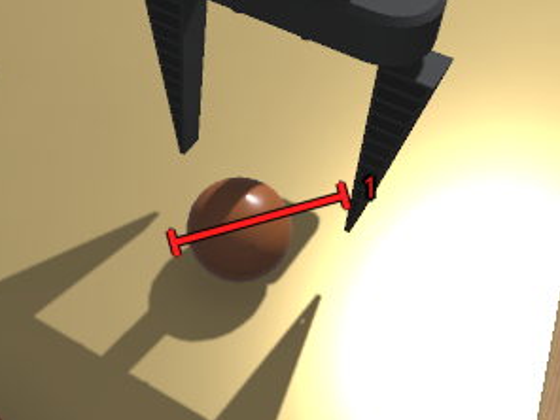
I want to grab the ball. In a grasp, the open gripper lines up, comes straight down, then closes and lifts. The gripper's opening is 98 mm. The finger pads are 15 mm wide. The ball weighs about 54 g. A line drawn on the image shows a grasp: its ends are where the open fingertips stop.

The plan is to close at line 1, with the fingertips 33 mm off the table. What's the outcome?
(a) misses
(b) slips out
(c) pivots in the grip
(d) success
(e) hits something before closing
d
